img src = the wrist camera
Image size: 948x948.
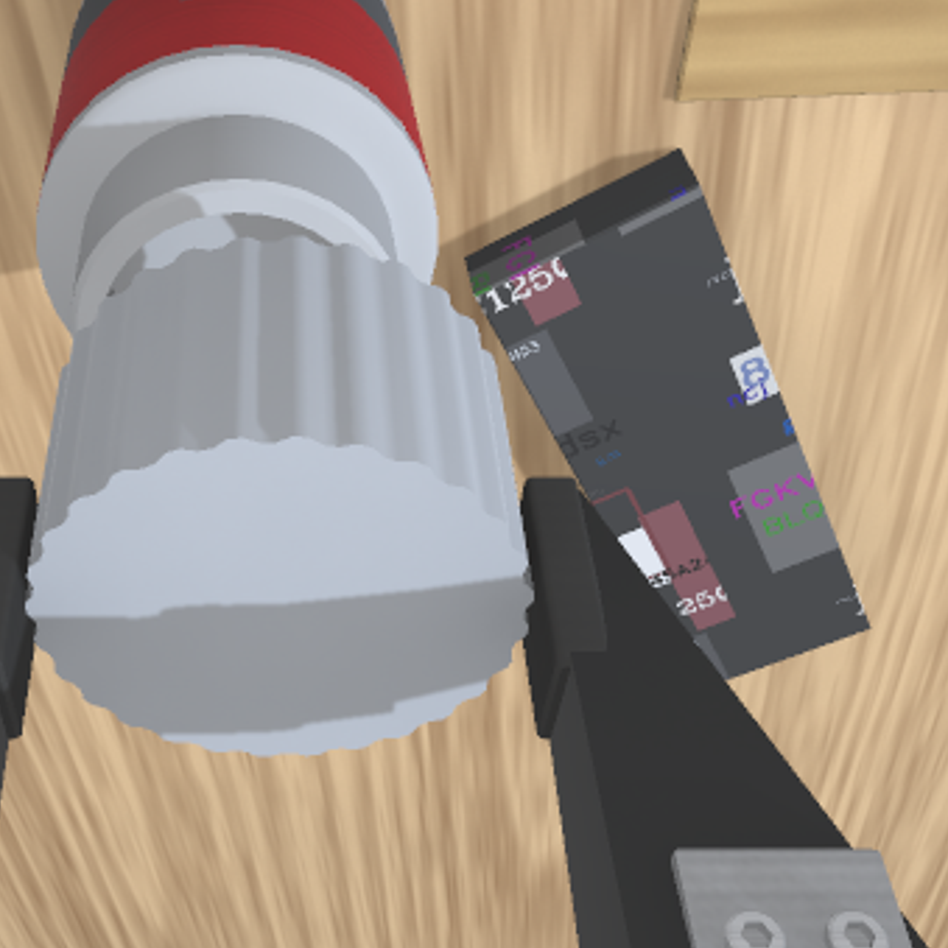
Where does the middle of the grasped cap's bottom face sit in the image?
(279, 422)
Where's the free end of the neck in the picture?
(239, 337)
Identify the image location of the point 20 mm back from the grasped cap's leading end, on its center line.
(279, 545)
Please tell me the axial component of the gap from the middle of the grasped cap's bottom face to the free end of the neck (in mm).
25.8
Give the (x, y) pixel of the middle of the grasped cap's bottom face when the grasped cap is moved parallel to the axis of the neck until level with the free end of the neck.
(273, 303)
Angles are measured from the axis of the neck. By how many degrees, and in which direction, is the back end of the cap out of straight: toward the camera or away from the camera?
5°, away from the camera
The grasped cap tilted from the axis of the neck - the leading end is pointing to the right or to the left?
Right
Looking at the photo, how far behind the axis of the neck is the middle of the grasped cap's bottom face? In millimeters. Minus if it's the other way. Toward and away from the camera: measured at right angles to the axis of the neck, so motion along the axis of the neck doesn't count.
-5.4
